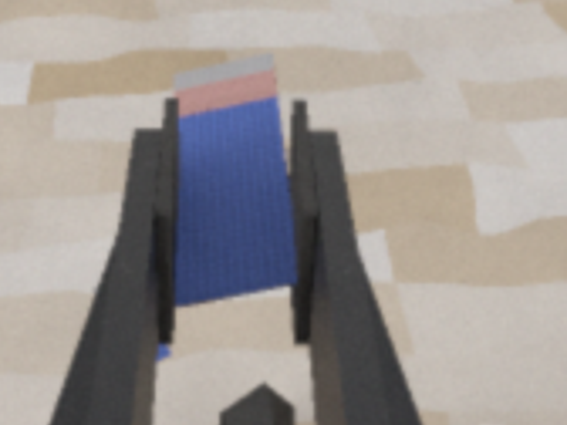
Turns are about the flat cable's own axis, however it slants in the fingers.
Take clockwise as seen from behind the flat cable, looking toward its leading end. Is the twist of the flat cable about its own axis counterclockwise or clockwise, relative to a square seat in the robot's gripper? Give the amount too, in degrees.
Counterclockwise, 15°
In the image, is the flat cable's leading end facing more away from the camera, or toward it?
Away
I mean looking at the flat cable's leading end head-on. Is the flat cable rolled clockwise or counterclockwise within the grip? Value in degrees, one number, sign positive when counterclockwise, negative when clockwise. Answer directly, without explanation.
-15
